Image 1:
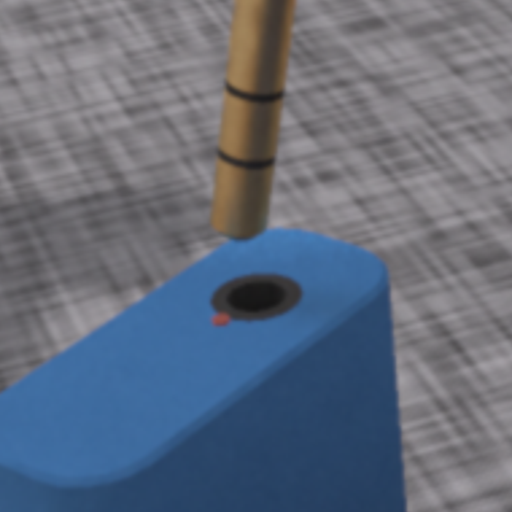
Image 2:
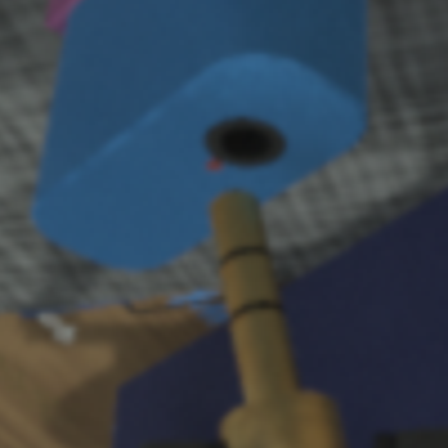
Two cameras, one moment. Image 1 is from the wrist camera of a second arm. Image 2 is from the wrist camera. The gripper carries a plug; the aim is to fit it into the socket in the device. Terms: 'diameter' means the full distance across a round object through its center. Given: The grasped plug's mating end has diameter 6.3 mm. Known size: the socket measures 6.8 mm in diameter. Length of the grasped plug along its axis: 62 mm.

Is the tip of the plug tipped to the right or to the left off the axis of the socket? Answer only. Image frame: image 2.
Left
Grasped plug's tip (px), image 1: [237, 231]
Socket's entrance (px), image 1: [256, 297]
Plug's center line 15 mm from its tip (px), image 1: [252, 103]
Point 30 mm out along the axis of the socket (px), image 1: [224, 42]
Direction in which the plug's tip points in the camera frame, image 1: [-0.15, 0.75, 0.64]
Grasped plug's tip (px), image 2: [232, 199]
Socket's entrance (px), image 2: [245, 143]
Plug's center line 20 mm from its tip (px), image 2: [262, 341]
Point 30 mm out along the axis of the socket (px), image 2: [232, 355]
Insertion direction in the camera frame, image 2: [-0.01, -0.79, 0.61]
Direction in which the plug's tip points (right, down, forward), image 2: [-0.23, -0.78, 0.58]
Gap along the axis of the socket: 8.5 mm
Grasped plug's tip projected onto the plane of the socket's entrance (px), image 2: [236, 143]
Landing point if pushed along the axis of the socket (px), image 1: [246, 299]

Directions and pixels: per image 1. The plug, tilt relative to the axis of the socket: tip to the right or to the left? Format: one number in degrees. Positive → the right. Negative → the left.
-13

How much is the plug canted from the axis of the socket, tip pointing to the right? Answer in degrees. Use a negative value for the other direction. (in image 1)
-13
